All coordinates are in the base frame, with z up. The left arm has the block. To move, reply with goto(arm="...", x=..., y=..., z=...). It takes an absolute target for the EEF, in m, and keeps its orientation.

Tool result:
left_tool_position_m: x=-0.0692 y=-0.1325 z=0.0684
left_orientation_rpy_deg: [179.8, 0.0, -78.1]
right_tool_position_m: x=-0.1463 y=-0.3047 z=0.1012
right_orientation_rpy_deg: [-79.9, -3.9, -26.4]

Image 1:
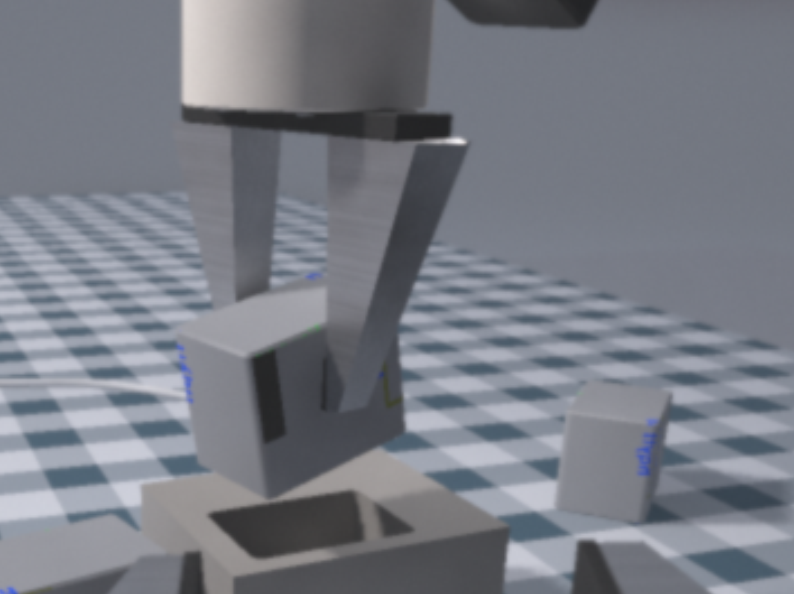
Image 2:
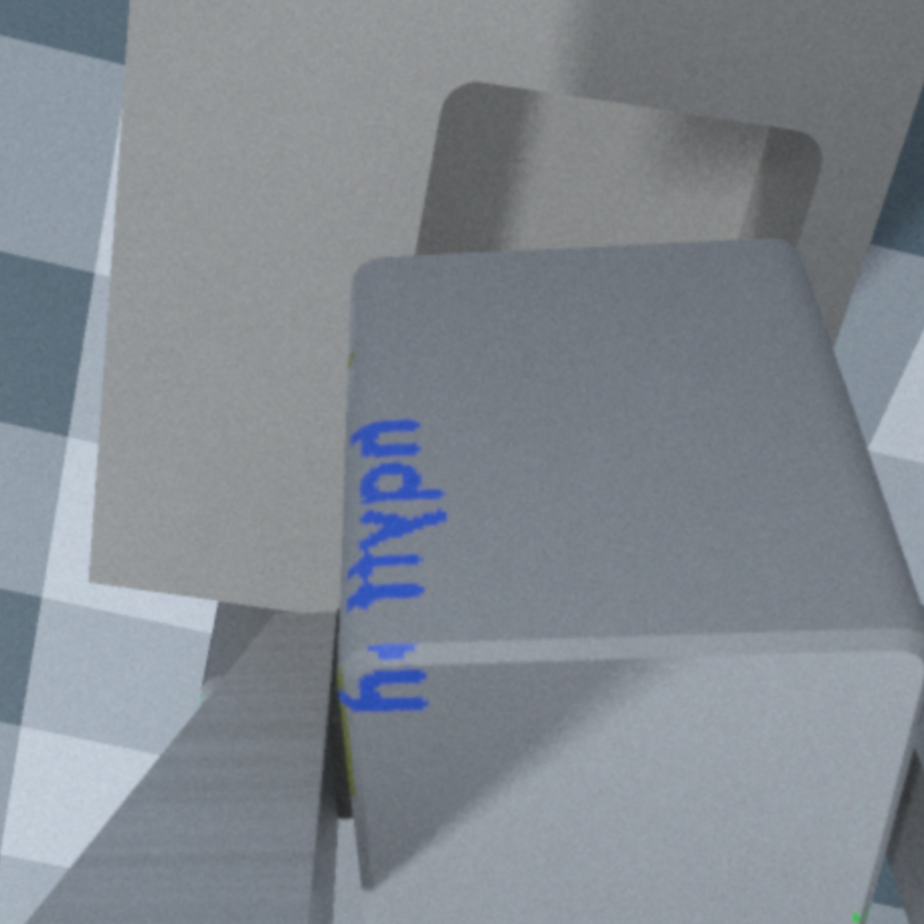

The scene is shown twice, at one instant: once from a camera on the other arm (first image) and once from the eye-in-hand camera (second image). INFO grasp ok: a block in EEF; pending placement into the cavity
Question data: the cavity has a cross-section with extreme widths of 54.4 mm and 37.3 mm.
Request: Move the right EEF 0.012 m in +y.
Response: goto(arm="right", x=-0.1463, y=-0.2927, z=0.1012)
